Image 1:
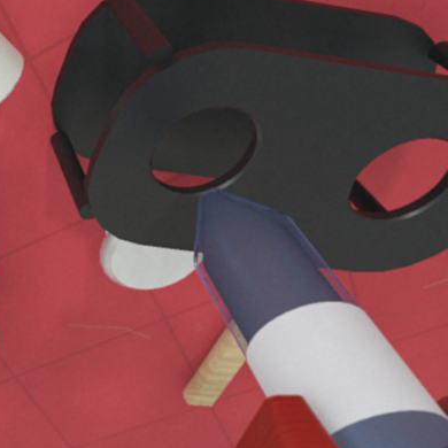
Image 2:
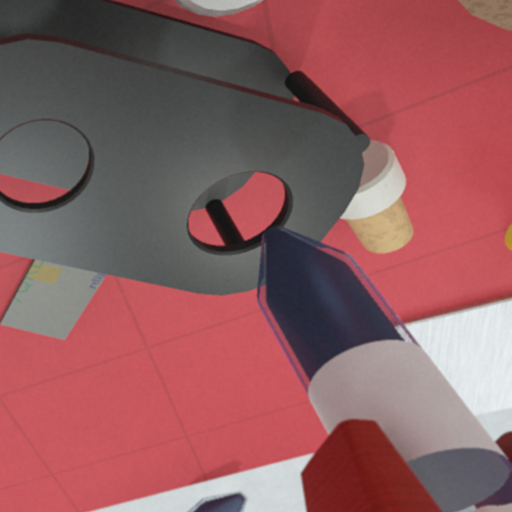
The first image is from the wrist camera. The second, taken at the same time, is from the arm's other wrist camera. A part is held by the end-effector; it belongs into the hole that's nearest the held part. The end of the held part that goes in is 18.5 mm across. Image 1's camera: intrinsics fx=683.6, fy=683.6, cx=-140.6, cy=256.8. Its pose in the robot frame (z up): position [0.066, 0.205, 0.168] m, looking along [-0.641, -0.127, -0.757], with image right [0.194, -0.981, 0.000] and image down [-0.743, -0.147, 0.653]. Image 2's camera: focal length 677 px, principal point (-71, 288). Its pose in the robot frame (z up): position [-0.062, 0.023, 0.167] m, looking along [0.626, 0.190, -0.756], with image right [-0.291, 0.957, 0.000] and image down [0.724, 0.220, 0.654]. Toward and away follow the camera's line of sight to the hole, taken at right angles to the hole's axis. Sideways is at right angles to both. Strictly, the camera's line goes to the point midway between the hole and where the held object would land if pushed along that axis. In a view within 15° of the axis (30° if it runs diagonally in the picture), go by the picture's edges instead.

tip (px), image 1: (210, 196)
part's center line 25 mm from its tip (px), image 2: (325, 315)
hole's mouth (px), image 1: (204, 154)
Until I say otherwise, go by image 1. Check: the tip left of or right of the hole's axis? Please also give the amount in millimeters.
3.7 mm left
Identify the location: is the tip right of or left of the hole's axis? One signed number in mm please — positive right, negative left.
-3.7
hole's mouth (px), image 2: (239, 215)
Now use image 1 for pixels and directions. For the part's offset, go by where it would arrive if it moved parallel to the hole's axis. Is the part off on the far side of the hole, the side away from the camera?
Yes
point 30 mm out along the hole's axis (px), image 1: (266, 241)
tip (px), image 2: (273, 234)
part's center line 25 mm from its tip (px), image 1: (264, 277)
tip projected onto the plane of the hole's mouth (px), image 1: (190, 166)
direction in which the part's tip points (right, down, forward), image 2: [0.00, -0.65, 0.76]
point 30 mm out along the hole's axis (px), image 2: (292, 303)
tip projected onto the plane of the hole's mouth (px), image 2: (254, 204)
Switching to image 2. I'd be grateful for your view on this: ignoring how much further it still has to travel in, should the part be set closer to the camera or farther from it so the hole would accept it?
farther
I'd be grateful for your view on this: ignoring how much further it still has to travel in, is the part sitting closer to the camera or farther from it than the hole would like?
closer
